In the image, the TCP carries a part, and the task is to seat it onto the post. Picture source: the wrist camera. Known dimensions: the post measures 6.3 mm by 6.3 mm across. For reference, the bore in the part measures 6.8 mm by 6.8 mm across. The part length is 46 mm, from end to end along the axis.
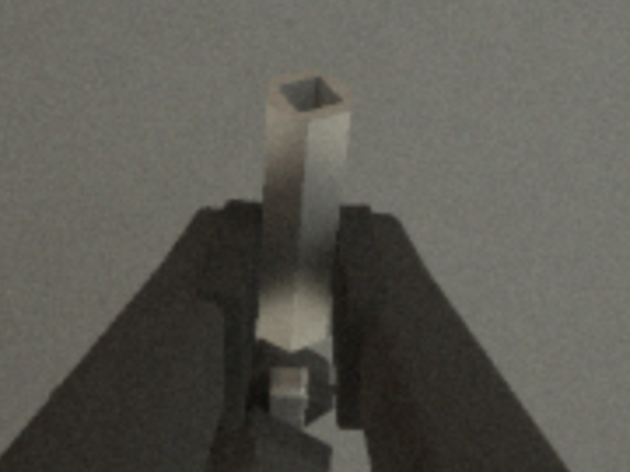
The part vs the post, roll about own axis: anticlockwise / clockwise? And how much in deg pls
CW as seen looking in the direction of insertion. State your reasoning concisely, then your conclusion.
Across its leading end, its midline runs from (259, 335) to (323, 312)
Matched to the post, that would run from (256, 321) to (327, 325)
So it's rolled about 29° anticlockwise
Final answer: Anticlockwise, 29°

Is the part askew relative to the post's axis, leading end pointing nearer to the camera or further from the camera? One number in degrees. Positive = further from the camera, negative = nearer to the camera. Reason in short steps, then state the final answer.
Leading end at (292, 323)
30 mm back along its center line: (302, 187)
If it were straight, that would be at (302, 184)
The difference has a component of 3.6 px nearer to the camera
At about 4.28 px/mm, that's 3.6 / 4.28 = 0.8 mm
Its rear end leans asin(0.8 / 30) = 2° that way, so its leading end points further from the camera
Final answer: +2
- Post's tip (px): (289, 377)
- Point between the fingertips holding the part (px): (296, 255)
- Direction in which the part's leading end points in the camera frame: [-0.09, 0.75, 0.65]
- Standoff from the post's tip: 11.4 mm
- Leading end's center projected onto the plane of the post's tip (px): (288, 367)
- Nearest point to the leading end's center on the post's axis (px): (292, 333)
